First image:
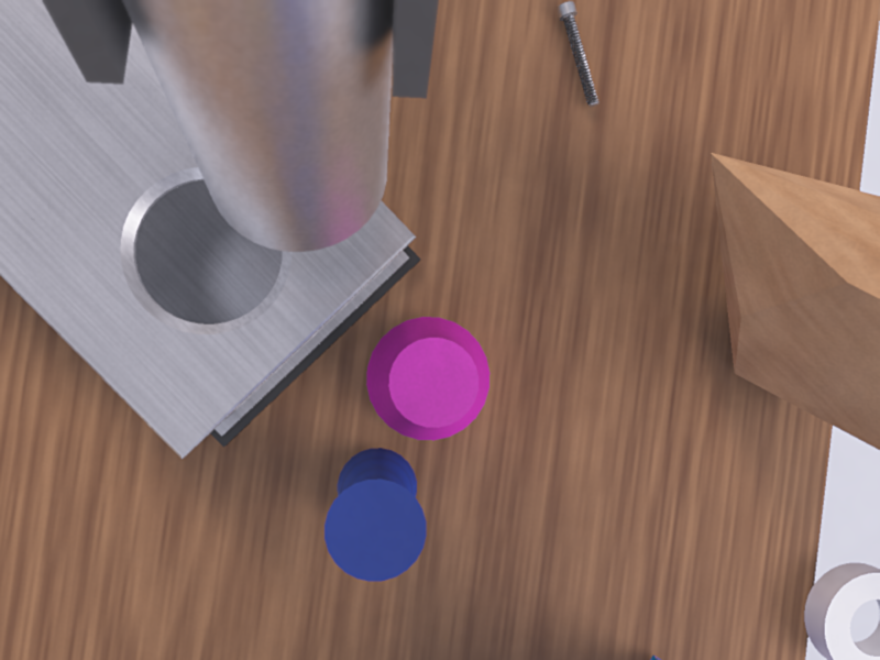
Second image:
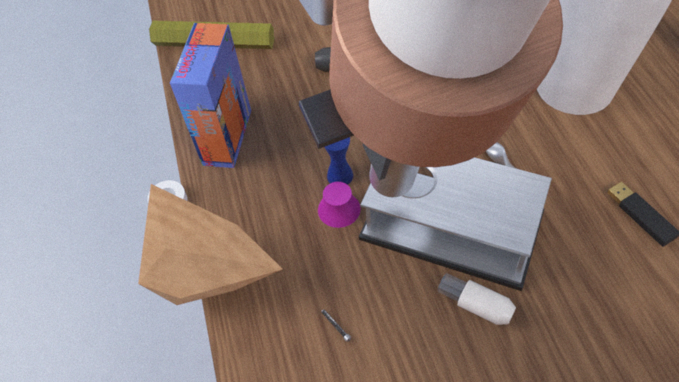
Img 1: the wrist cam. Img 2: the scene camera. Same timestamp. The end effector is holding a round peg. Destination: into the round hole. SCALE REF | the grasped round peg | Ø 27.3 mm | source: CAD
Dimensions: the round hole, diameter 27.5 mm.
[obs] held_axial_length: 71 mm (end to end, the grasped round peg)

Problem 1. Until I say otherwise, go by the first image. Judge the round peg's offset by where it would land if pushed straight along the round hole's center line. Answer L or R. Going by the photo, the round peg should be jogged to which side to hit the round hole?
L
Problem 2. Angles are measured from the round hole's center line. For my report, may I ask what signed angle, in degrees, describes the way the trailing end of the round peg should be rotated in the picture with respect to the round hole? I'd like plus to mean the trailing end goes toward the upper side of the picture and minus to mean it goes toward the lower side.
-15°
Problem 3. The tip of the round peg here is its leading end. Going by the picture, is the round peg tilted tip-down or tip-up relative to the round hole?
tip-down
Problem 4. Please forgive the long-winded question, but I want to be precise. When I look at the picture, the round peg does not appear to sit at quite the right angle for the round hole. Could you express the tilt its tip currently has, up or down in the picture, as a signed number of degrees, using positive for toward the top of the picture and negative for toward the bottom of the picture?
-15°
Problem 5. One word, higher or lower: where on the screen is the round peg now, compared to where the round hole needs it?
higher
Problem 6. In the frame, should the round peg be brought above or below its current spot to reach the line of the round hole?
Below
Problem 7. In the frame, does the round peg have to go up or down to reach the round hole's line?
It has to go down in the frame.
